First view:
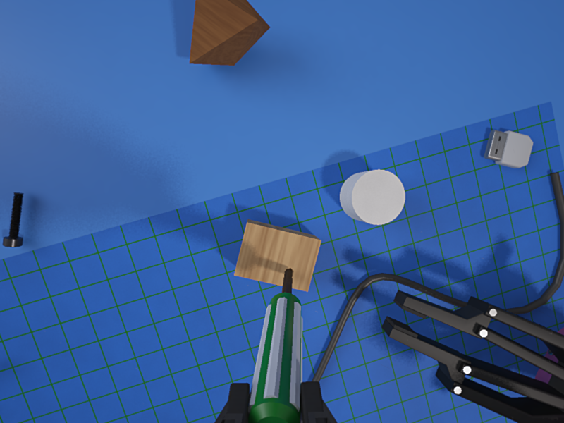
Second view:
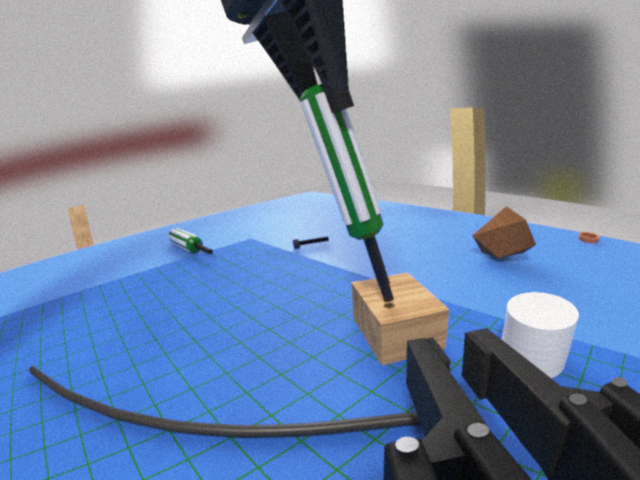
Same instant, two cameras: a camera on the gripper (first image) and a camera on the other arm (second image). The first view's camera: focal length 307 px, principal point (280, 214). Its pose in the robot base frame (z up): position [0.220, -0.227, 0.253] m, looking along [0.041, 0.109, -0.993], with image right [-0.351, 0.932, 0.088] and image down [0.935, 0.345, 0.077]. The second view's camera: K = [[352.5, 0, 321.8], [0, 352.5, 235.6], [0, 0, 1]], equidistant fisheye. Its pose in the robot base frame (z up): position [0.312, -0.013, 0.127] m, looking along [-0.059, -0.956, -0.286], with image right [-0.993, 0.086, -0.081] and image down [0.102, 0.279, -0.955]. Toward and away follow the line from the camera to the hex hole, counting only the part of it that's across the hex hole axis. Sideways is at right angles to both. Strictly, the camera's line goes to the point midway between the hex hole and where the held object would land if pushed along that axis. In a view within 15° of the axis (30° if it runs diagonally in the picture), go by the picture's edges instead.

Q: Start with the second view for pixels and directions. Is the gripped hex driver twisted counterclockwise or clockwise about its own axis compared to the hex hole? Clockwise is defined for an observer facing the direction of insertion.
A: counterclockwise

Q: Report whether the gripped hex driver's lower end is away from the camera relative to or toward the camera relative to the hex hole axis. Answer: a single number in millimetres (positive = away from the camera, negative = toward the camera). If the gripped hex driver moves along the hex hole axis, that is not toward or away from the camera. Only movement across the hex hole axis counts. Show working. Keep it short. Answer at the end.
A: The second view: tip at (389, 299), hex hole at (389, 305)
The first view: tip at (288, 272), hex hole at (289, 272)
Let g be the gap along the axis, d the offset away from the second view's camera, and s the offset to the right in the second view
s ≈ -0.1 mm
In the second view it looks 3.4 mm out along the axis: 0.88 g + 0.48 d = 3.4
In the first view it looks 0.1 mm out along the axis: 0.28 g - 0.82 d - 0.5 s = 0.1
Solving: g = 3.3 mm, d = 1.1 mm
Answer: 1.1
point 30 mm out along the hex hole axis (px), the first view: (294, 284)
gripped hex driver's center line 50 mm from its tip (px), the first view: (284, 314)
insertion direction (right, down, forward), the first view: [-0.09, -0.08, 0.99]
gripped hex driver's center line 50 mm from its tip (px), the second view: (361, 216)
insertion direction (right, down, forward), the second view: [0.08, 0.95, 0.29]
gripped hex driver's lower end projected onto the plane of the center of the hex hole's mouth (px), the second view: (389, 304)
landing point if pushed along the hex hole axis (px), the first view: (288, 271)

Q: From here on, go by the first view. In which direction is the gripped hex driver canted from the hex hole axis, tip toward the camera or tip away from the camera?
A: toward
